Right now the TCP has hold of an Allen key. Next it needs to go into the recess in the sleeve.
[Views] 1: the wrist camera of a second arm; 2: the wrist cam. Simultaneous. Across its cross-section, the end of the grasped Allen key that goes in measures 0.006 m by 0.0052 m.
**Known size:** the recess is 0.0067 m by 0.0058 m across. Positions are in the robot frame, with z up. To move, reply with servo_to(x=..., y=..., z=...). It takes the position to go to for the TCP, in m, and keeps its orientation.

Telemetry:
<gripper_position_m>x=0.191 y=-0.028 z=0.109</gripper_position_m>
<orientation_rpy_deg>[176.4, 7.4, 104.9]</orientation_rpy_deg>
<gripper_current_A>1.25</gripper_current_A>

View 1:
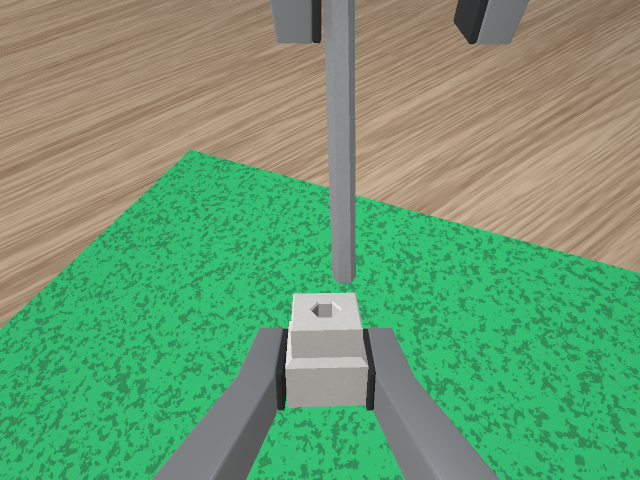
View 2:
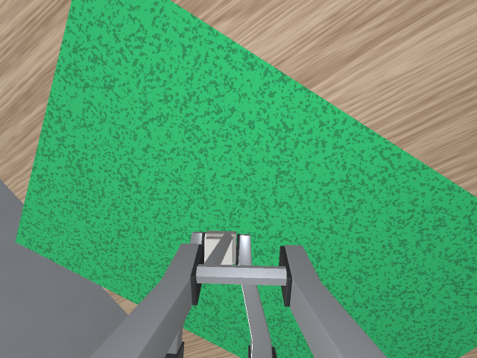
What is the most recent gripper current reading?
1.25 A
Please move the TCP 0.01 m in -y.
servo_to(x=0.191, y=-0.038, z=0.109)
